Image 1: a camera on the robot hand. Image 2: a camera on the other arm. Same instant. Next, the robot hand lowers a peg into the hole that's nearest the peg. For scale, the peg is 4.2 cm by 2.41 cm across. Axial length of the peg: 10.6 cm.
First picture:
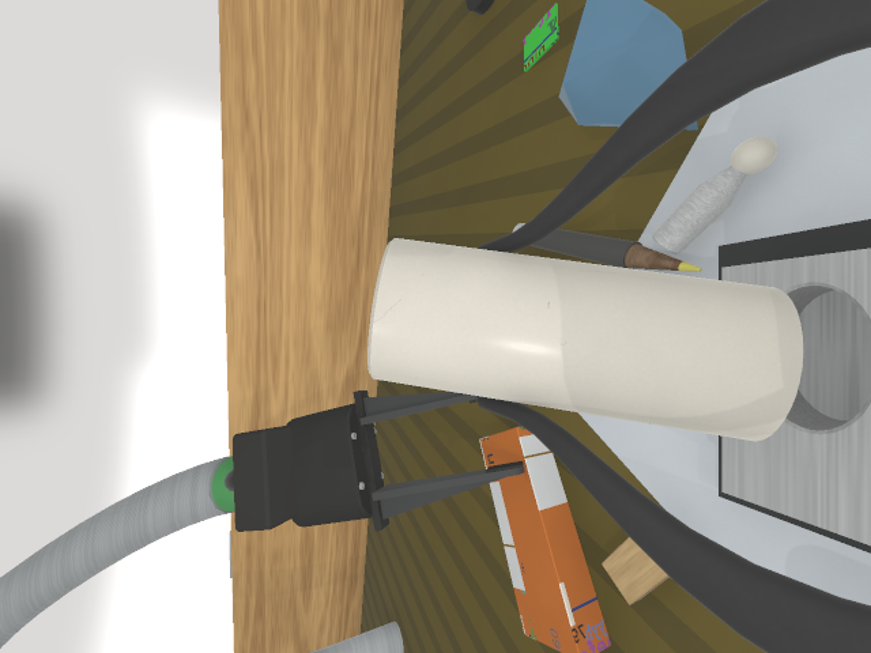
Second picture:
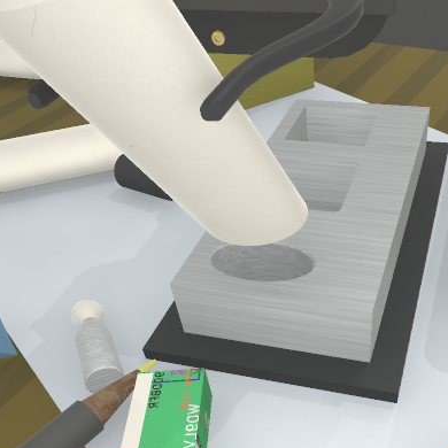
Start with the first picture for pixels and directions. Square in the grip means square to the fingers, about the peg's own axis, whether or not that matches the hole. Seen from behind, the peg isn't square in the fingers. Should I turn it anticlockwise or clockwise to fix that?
clockwise

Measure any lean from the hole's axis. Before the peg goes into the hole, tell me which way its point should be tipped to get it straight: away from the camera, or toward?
Away

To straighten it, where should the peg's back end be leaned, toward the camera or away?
It should be leaned toward the camera.

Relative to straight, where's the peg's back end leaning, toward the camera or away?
It's leaning away from the camera.

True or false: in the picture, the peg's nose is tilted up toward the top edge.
False

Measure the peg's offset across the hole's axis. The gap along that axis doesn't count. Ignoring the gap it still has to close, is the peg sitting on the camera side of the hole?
No

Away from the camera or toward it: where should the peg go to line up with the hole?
Toward it

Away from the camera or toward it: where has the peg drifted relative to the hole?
Away from it
